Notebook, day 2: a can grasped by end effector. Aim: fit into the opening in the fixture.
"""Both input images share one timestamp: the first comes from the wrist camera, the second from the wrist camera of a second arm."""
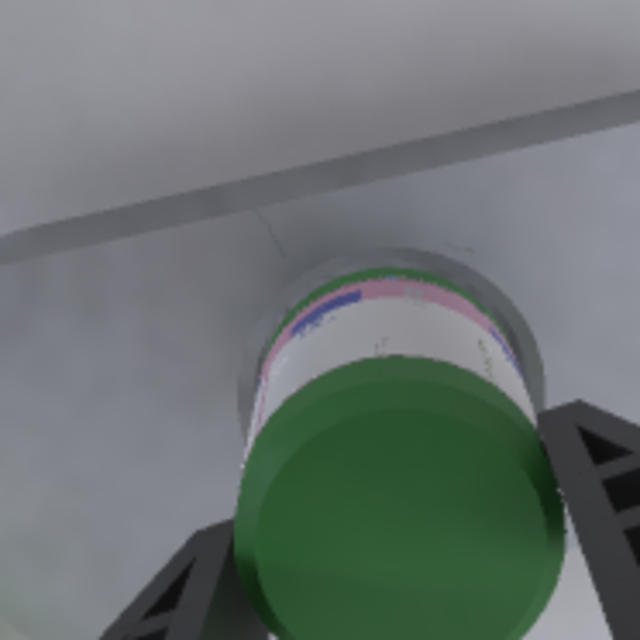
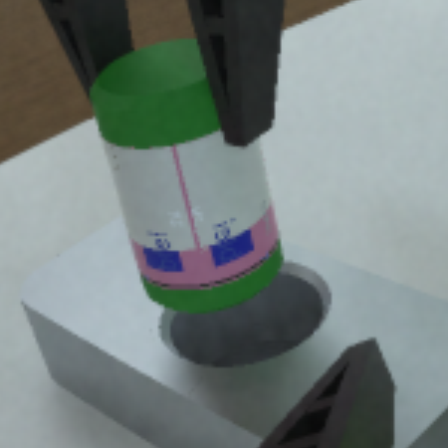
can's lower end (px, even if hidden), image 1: [388, 388]
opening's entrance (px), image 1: [391, 399]
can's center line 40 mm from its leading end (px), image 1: [398, 516]
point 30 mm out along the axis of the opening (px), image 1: [398, 484]
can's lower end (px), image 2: [214, 275]
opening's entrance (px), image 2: [244, 309]
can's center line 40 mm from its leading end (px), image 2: [172, 101]
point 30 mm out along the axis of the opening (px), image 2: [216, 189]
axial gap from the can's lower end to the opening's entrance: 12 mm
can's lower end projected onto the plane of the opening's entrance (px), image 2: [226, 321]
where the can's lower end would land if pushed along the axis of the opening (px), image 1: [386, 360]

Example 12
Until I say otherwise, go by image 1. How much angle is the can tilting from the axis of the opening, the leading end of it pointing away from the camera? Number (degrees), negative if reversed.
0

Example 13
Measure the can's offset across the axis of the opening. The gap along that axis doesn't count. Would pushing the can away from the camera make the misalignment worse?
No

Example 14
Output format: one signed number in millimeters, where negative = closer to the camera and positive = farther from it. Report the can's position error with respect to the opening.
-5
